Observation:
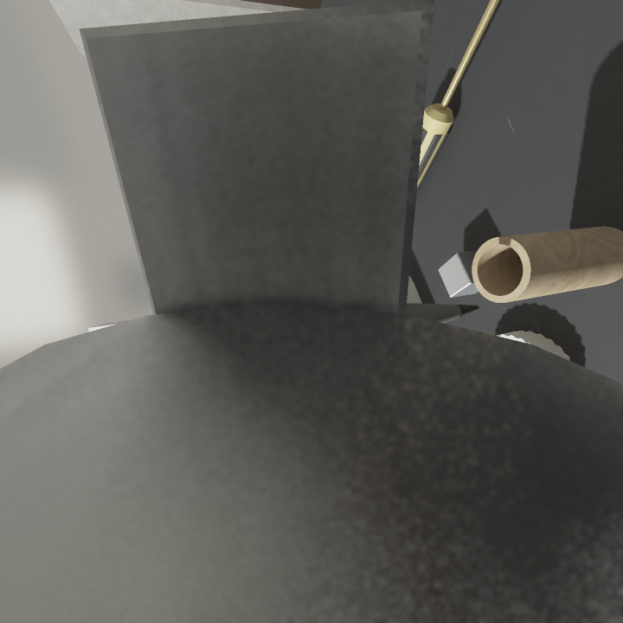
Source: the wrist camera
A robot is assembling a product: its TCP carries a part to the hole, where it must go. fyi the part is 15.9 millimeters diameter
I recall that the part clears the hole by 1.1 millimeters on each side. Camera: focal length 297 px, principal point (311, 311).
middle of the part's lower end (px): (477, 307)
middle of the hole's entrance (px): (498, 270)
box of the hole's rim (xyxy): [477, 244, 522, 295]
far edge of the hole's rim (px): (477, 275)
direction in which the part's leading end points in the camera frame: [0.95, -0.14, 0.27]
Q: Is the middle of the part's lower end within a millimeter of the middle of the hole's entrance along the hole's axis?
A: no
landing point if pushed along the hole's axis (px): (498, 303)
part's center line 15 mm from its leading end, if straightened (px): (441, 313)
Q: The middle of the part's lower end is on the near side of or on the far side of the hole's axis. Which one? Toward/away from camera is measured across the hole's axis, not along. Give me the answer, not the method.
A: far side
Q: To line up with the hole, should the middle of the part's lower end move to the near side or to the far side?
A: near side
